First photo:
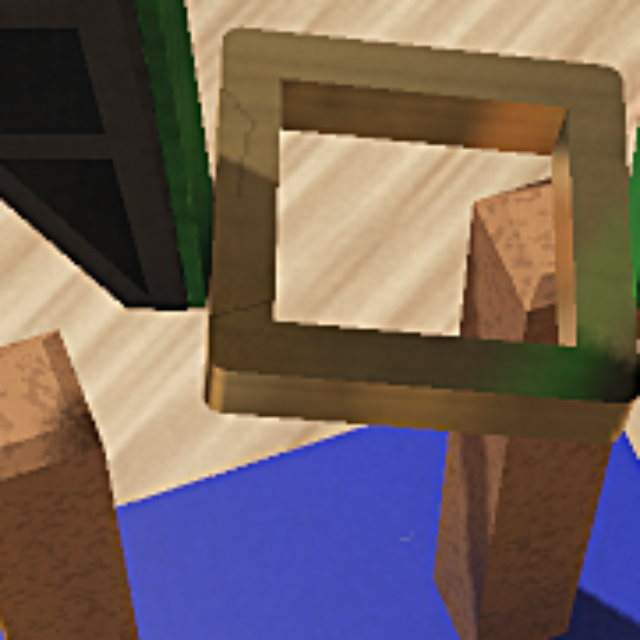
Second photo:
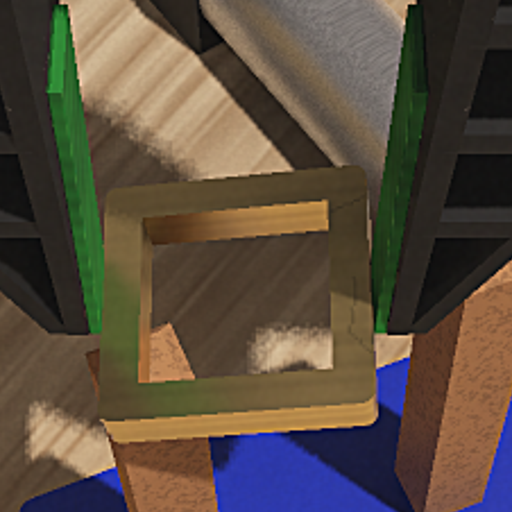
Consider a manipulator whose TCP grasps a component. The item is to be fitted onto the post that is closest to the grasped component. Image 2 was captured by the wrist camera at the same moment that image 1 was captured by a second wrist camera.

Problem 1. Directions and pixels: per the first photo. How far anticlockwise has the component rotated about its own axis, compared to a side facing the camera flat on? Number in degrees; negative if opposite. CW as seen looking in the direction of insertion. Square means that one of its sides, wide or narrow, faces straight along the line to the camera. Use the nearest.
11.6
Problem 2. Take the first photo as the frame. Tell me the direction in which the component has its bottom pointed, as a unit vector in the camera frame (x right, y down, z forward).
[-0.15, 0.43, 0.89]
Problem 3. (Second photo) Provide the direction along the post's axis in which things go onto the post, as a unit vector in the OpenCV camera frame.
[0.04, 0.38, 0.92]
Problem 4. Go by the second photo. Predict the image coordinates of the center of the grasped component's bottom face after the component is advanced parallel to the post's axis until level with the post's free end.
(242, 327)
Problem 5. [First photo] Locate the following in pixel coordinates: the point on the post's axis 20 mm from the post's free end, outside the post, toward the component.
(602, 17)
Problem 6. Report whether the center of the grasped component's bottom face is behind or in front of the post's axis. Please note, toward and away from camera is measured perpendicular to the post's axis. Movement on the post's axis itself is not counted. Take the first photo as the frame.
in front
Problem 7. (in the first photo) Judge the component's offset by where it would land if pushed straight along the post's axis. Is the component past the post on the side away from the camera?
No
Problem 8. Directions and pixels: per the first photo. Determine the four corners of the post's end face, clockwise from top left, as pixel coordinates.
(502, 199), (591, 171), (630, 247), (540, 275)
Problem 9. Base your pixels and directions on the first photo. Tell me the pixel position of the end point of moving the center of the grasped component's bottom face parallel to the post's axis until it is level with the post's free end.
(413, 274)
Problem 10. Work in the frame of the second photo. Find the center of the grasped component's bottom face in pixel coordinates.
(241, 316)
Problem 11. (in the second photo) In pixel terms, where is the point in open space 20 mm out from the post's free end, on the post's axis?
(117, 249)
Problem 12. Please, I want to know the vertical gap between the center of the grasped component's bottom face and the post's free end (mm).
2 mm
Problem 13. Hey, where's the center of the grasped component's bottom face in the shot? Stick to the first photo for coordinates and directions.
(414, 257)
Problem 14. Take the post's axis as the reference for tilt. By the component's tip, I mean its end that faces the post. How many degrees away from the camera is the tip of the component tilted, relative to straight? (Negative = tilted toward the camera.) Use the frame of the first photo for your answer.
-2.6°
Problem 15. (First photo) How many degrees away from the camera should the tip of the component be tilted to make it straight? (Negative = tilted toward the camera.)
2.6°
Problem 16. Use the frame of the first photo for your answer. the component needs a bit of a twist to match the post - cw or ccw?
ccw
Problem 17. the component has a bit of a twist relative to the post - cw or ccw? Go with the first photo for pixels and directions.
cw
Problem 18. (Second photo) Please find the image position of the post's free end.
(141, 366)
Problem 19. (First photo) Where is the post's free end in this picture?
(566, 223)
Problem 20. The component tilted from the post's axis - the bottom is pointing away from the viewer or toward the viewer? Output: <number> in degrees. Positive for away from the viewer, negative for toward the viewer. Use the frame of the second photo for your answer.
1.1
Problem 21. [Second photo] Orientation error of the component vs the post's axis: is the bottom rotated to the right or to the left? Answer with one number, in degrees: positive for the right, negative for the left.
6.6
